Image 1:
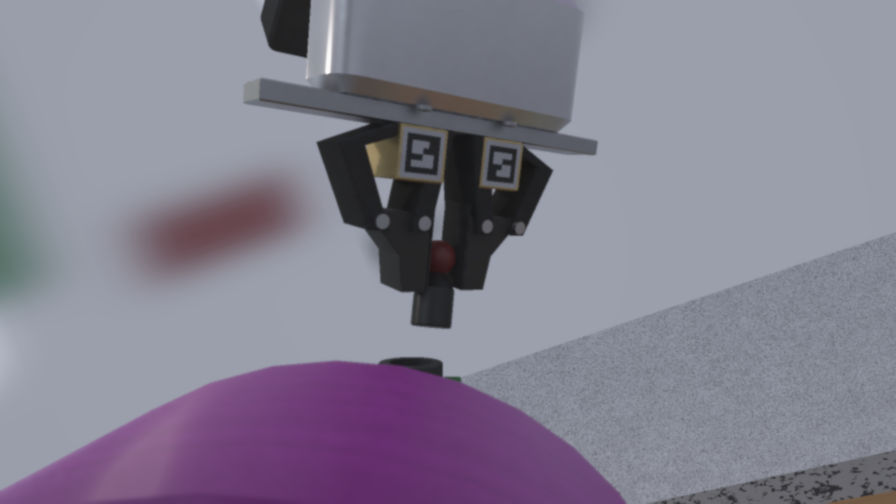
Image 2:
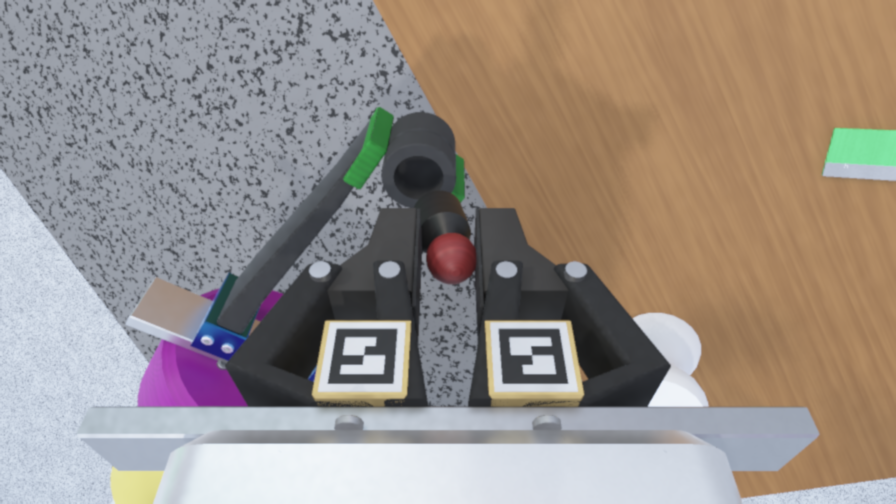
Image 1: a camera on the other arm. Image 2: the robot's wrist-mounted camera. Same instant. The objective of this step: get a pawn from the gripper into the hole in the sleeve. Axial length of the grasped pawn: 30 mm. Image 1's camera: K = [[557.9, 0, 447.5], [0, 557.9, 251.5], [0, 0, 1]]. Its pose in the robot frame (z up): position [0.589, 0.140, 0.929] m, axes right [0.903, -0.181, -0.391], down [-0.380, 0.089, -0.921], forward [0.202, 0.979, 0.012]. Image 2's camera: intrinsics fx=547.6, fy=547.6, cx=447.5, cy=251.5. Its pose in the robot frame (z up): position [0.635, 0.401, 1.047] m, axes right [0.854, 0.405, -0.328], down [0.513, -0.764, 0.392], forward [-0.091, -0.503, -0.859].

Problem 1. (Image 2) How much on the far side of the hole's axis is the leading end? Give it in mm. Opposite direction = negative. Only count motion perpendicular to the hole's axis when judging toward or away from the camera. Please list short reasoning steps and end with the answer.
Image 2: leading end at (437, 212), hole at (418, 178)
Image 1: leading end at (430, 327), hole at (410, 362)
Let g be the gap along the axis, d the offset away from image 2's camera, and s the offset to the right in image 2
s ≈ 5.9 mm
In image 2 it looks 9.0 mm out along the axis: 0.5 g + 0.86 d - 0.03 s = 9.0
In image 1 it looks 11.7 mm out along the axis: 0.98 g - 0.16 d + 0.08 s = 11.7
Solving: g = 12.1 mm, d = 3.7 mm
Answer: 3.7
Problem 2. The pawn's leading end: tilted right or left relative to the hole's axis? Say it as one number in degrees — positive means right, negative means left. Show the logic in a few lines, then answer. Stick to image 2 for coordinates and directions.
Leading end at (437, 212)
30 mm back along its center line: (455, 272)
If it were straight, that would be at (435, 281)
The difference has a component of 19.7 px right
At about 4.19 px/mm, that's 19.7 / 4.19 = 4.7 mm
Its back end leans asin(4.7 / 30) = 9° that way, so its leading end points left
Answer: -9
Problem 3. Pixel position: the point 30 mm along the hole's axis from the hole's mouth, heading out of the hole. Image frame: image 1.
(410, 274)
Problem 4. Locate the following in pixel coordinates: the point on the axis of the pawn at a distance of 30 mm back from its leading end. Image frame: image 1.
(438, 241)
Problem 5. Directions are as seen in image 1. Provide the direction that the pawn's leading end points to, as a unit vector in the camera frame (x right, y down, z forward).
[-0.09, 0.98, -0.18]
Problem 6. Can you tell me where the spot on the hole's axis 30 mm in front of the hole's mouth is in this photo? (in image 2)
(413, 238)
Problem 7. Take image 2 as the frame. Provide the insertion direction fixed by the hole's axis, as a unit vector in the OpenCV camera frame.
[0.00, -0.61, 0.79]
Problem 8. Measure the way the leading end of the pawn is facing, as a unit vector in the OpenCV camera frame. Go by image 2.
[-0.16, -0.53, 0.83]
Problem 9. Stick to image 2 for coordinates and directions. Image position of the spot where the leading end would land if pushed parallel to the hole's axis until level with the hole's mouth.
(437, 189)
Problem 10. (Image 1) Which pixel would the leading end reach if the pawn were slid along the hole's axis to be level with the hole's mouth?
(430, 362)
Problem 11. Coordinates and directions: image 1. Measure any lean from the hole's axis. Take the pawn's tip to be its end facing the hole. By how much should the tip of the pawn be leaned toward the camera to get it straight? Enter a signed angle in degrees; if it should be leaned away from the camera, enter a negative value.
-9°
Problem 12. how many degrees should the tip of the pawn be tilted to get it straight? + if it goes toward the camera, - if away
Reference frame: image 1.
-9°
